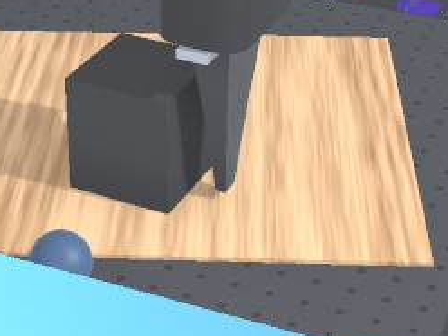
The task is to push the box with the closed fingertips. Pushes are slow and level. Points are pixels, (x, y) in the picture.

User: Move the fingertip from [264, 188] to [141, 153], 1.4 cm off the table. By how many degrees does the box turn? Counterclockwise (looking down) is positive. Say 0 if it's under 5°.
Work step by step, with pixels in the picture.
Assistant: In the picture, it goes mostly left.
The center of mass is at [144, 121]. Projected to the push's height, it's at [144, 154].
The push's line passes through the center of mass.
Pushing left, through the center of mass, slides it with almost no turn.
Answer: 0
